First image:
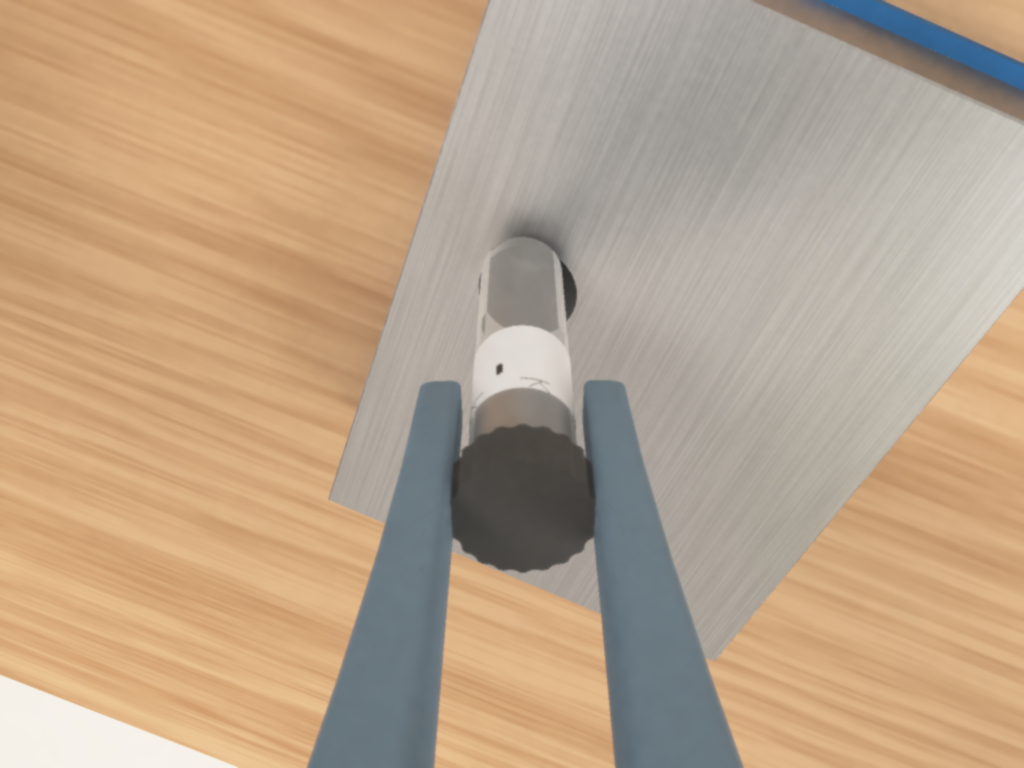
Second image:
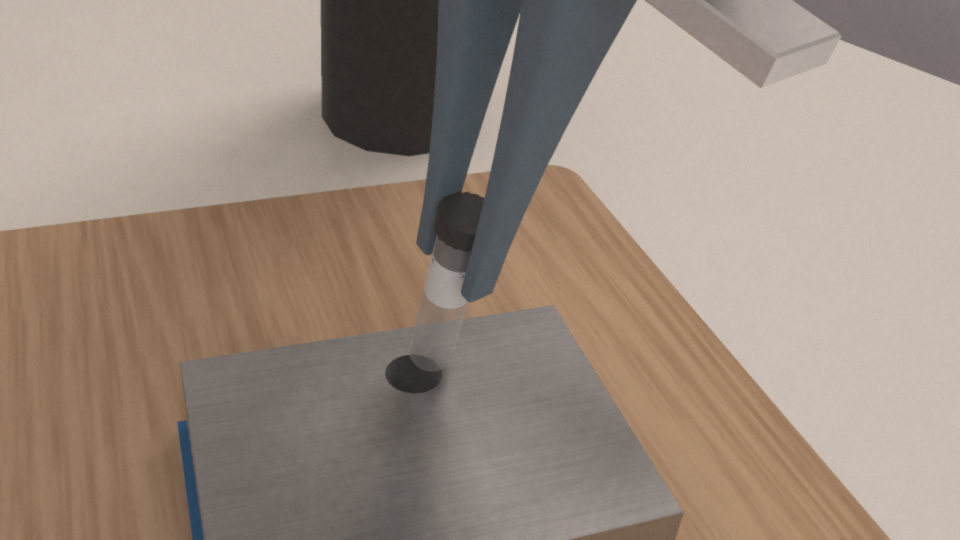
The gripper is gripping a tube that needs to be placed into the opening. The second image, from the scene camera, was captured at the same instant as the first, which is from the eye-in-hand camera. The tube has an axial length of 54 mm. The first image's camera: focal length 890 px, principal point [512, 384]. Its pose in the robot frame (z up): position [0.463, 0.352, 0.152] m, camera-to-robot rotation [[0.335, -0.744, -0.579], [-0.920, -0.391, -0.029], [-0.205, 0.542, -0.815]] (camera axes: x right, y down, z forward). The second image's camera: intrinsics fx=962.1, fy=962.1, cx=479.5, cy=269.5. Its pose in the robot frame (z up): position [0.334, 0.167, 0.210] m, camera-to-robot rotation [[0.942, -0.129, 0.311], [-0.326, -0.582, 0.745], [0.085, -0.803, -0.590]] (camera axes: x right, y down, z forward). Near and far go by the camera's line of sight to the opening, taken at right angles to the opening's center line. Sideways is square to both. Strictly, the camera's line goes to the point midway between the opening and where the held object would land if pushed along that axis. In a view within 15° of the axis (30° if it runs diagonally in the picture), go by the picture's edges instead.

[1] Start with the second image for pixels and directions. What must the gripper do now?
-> Tilt the tube's back end 7 deg to the left and 9 deg further from the camera, pivoting on its tip. Shift the tube 4.0 mm to the left and 3.5 mm nearer to the camera. Then push it straight in.
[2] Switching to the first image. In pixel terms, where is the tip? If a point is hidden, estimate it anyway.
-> [521, 270]
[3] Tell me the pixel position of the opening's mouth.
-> [527, 291]
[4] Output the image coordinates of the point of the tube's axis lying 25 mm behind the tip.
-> [522, 361]
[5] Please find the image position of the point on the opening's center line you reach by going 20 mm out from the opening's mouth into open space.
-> [499, 359]
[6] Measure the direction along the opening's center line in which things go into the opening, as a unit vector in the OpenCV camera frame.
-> [0.20, -0.54, 0.82]
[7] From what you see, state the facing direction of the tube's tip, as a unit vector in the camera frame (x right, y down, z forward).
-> [0.01, -0.56, 0.83]
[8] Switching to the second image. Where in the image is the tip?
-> [429, 355]
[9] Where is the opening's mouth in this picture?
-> [413, 373]
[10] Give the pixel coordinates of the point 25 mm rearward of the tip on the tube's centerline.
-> [446, 294]
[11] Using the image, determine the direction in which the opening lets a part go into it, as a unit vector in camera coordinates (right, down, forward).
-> [-0.09, 0.80, 0.59]
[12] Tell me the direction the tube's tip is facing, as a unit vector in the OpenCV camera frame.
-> [-0.21, 0.69, 0.70]
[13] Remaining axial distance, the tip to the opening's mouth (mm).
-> 3.6 mm
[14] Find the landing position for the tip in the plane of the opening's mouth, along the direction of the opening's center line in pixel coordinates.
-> [428, 365]
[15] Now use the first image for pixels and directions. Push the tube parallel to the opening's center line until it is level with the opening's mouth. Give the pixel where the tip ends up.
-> [526, 260]
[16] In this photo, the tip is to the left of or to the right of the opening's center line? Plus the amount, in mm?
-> 2.1 mm left
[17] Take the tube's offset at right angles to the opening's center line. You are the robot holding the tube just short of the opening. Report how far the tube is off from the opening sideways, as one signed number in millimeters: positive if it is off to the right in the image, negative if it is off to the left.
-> -2.1 mm
